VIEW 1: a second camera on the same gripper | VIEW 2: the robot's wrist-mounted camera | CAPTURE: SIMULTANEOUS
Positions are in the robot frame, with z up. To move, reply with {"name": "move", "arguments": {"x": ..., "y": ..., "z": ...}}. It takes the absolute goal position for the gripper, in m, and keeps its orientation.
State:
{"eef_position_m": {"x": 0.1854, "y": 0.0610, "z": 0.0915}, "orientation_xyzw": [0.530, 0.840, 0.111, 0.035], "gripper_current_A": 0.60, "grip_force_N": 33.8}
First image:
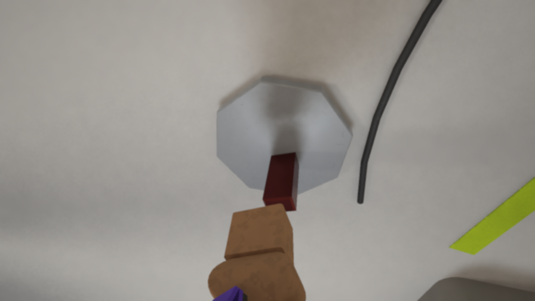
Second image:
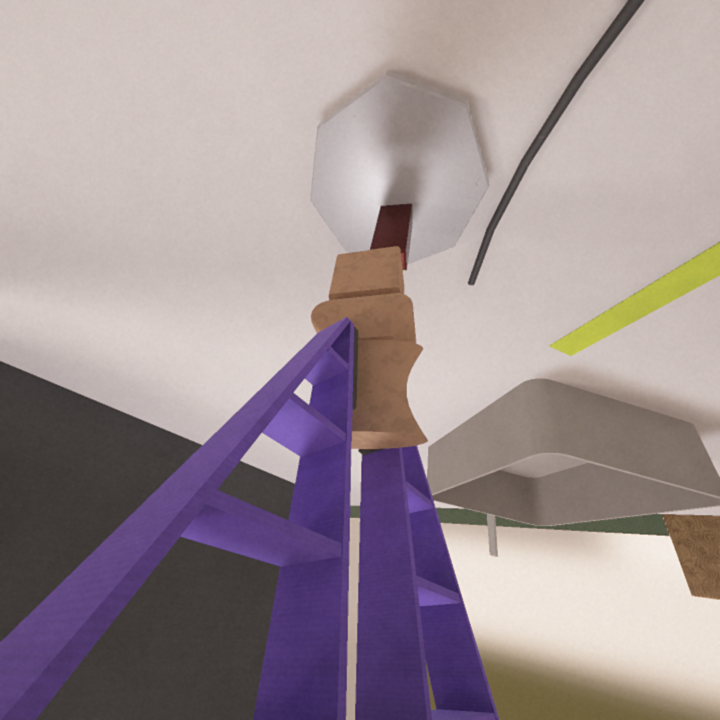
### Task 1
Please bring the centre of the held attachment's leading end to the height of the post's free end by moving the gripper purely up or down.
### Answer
{"name": "move", "arguments": {"x": 0.1854, "y": 0.0610, "z": 0.0776}}
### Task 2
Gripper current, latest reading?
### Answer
0.60 A
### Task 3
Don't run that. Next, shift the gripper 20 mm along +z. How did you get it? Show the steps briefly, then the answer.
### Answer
Now at {"x": 0.1854, "y": 0.0610, "z": 0.0915}
Move by {"x": 0.0000, "y": 0.0000, "z": 0.0200}
x: 0.1854 + 0.0000 = 0.1854
y: 0.0610 + 0.0000 = 0.0610
z: 0.0915 + 0.0200 = 0.1115
So: {"name": "move", "arguments": {"x": 0.1854, "y": 0.0610, "z": 0.1115}}
